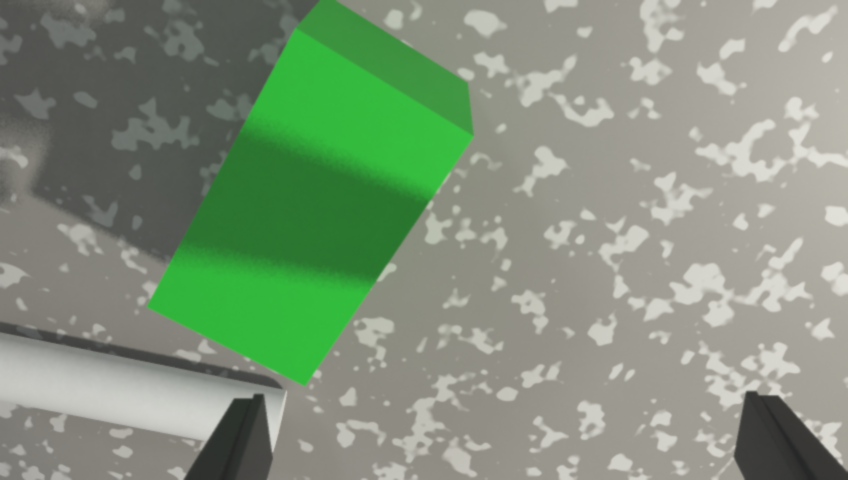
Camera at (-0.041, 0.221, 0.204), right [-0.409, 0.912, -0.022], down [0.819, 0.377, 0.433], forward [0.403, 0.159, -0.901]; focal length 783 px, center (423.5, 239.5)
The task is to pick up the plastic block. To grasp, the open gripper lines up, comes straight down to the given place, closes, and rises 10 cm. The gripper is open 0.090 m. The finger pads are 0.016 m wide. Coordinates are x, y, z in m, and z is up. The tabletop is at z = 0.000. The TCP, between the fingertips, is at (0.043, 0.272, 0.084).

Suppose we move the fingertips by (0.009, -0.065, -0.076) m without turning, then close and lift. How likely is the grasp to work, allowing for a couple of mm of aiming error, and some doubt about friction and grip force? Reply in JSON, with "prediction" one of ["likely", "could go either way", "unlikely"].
{"prediction": "could go either way"}
